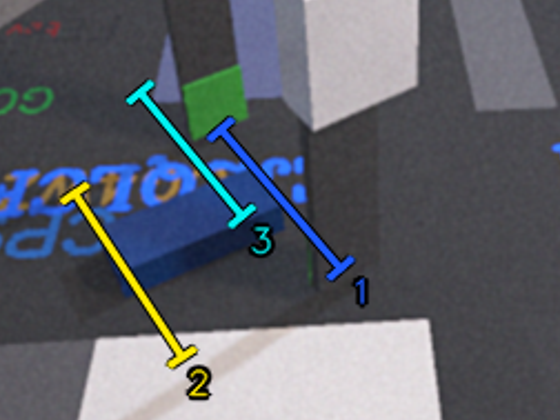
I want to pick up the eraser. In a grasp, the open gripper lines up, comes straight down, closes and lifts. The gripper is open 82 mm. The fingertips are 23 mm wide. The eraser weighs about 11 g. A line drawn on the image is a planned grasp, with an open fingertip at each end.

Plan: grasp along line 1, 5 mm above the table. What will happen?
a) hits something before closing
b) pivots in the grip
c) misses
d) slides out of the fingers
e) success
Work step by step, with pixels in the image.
Open fingertips: (220, 129) and (340, 268)
Way in: clear.
The fingers overlap it by 7 mm from their tips.
Width at the pads: 21 mm
Once gripped, the pads press on it head-on.
Weight: about 11 g
Center of mass: (193, 228), 25 mm horizontally from the middle of where it's gripped
The pads can hold that.
Answer: e
